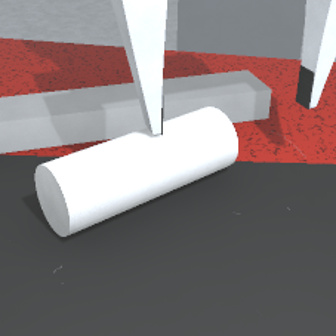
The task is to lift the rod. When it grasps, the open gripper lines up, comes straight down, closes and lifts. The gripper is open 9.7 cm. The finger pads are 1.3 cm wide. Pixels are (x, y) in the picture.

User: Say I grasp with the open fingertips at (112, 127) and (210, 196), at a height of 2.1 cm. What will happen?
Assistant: It's held firmly, and lifts cleanly.
